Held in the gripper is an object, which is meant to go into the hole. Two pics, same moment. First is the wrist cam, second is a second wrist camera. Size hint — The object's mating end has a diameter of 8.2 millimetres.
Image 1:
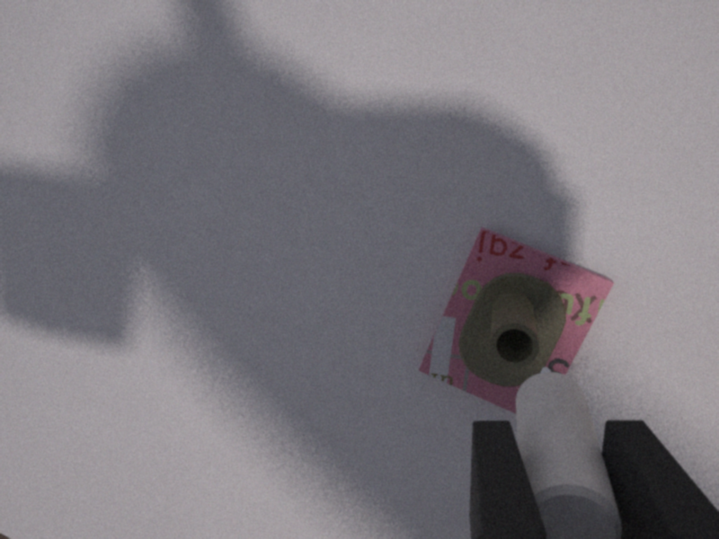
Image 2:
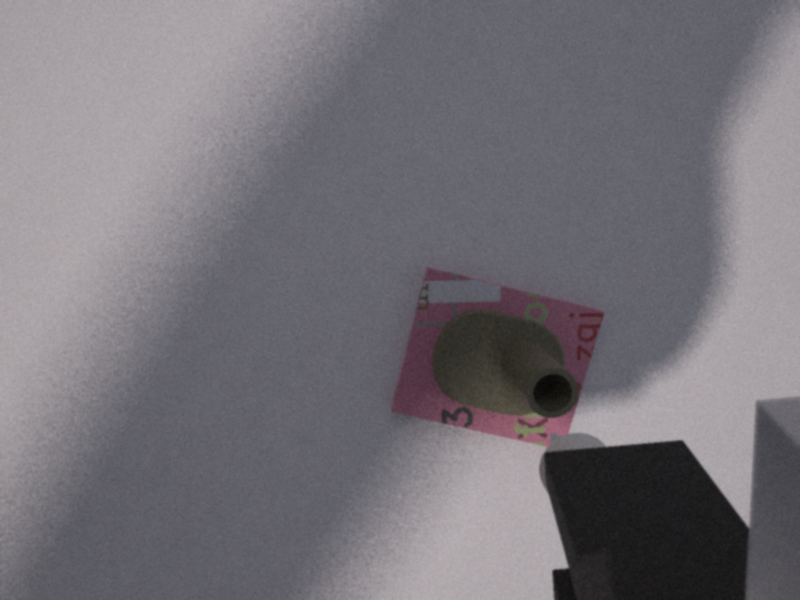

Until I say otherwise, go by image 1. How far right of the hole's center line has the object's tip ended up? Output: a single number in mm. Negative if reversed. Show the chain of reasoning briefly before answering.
Tip at [545, 370], hole at [514, 345]
Gap along the axis ≈ 8.0 mm
Pushed straight in, it lands at [543, 357]
Its miss has a component of 27.2 px right
Scale that way ≈ 4.15 px/mm
Offset = 27.2 / 4.15 = 6.6 mm
=> 6.6
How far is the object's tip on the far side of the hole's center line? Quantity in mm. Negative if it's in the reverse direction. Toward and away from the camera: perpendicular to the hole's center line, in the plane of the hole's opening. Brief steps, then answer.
Image 1: tip at [545, 370], hole at [514, 345]
Image 2: tip at [553, 436], hole at [552, 392]
Let g be the gap along the axis, d the offset away from image 1's camera, and s the offset to the right in image 1
s ≈ 6.6 mm
In image 1 it looks 5.9 mm out along the axis: 0.35 g + 0.94 d - 0.06 s = 5.9
In image 2 it looks 7.0 mm out along the axis: 0.38 g - 0.42 d + 0.82 s = 7.0
Solving: g = 8.2 mm, d = 3.6 mm
=> 3.6
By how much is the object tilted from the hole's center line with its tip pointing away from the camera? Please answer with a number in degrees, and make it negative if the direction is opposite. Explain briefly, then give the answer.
If it were straight, the object would be seen about 23° from end-on
It's seen about 24° from end-on
Its rear end leans 24 - 23 = 1° away from the camera, so its tip points toward the camera
=> -1
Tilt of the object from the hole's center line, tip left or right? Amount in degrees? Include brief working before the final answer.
Tip at [545, 370]
50 mm back along its center line: [566, 499]
If it were straight, that would be at [566, 494]
The difference has a component of 1.4 px left
At about 6.64 px/mm, that's 1.4 / 6.64 = 0.2 mm
Its rear end leans asin(0.2 / 50) = 0° that way
=> 0 deg
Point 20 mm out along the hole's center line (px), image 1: [516, 378]
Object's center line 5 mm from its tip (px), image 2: [559, 445]
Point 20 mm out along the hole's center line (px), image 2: [580, 422]
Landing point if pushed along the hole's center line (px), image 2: [544, 424]
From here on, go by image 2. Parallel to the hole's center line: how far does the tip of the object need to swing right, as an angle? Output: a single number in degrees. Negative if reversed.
-1
